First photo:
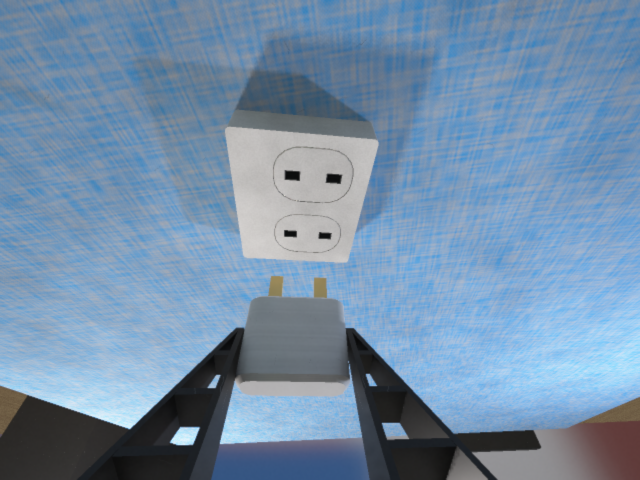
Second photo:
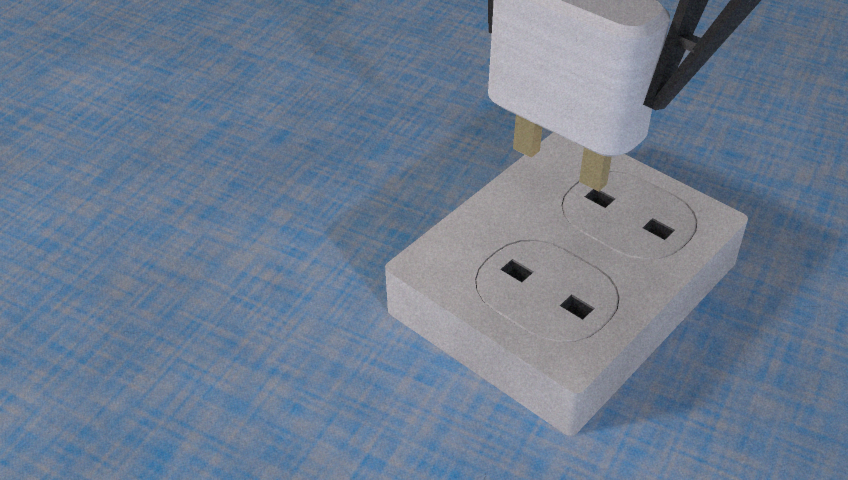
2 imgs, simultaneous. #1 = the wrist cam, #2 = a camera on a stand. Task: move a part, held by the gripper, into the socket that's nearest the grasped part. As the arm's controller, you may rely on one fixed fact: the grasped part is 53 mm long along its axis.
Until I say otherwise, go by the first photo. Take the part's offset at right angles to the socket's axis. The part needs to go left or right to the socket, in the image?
Right

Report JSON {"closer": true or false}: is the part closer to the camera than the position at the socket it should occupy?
{"closer": true}

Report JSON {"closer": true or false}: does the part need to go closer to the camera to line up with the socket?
{"closer": false}

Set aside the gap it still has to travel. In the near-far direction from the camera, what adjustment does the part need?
Move it farther from the camera.

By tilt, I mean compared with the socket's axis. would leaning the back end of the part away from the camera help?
yes

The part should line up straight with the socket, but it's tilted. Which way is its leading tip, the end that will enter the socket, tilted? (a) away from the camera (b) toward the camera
a

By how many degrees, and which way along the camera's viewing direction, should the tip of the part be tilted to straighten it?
3° toward the camera
